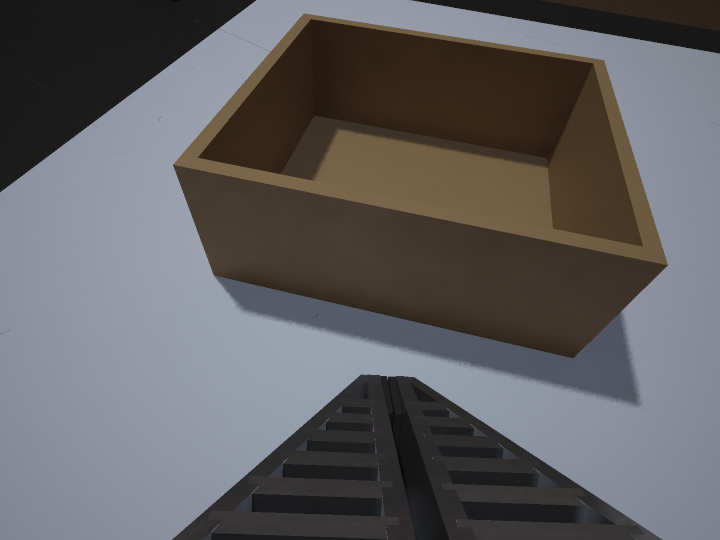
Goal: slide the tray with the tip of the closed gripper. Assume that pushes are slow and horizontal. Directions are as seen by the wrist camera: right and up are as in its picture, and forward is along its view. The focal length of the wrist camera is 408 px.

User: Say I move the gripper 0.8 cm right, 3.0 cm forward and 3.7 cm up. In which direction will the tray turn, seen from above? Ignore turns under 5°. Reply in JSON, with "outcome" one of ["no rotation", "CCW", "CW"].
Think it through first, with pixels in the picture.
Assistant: The push goes from [385, 408] to [405, 252].
In the picture, it goes mostly up.
The center of mass is at [417, 175]. Projected to the push's height, it's at [413, 192].
The push's line passes through the center of mass.
Pushing up, through the center of mass, slides it with almost no turn.
Answer: {"outcome": "no rotation"}

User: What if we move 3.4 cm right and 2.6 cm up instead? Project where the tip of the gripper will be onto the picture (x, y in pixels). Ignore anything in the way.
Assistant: [531, 294]
